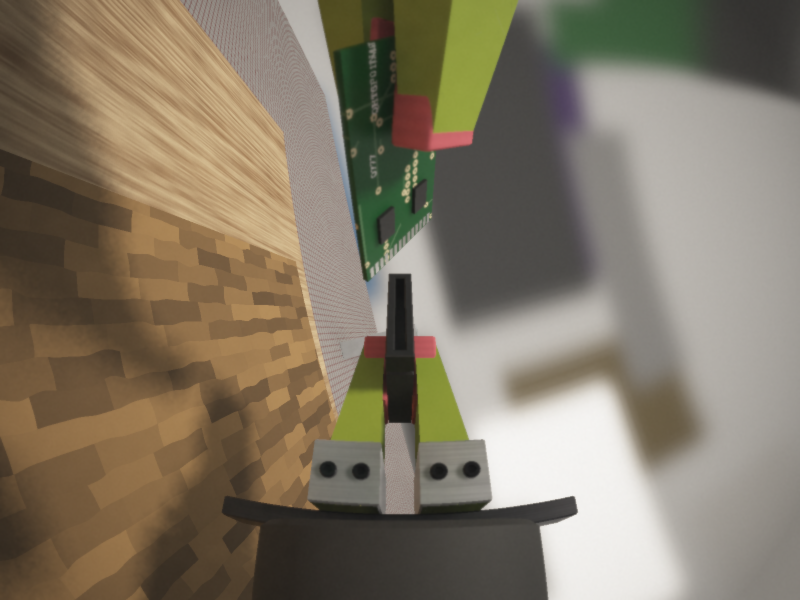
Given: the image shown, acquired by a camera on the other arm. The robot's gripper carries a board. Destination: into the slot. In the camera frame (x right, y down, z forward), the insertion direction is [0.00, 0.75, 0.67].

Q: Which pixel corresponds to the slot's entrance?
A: (399, 309)
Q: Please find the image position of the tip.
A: (399, 247)
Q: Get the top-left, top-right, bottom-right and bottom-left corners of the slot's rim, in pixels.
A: (395, 277), (404, 277), (405, 349), (394, 349)
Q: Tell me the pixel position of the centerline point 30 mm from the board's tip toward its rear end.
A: (398, 152)
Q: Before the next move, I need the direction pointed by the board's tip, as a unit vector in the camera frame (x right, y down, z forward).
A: [0.01, 0.57, 0.82]
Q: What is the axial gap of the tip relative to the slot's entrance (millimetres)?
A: 18.4 mm
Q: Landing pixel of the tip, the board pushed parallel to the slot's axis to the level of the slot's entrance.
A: (399, 296)
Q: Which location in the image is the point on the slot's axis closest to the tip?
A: (399, 258)
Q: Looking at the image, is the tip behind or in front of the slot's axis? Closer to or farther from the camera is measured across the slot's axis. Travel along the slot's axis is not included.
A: behind
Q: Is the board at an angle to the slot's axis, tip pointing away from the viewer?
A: yes
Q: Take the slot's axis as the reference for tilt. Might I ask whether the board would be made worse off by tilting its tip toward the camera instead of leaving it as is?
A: No
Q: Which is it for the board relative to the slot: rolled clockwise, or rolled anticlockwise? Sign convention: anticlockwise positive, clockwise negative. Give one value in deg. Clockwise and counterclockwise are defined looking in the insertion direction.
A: -36
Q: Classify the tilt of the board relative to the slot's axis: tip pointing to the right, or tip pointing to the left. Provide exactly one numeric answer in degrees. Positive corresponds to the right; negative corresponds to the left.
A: 1
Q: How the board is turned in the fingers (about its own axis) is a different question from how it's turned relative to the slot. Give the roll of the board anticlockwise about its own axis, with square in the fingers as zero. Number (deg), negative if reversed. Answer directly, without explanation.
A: -1
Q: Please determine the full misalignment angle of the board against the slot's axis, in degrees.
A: 14 degrees
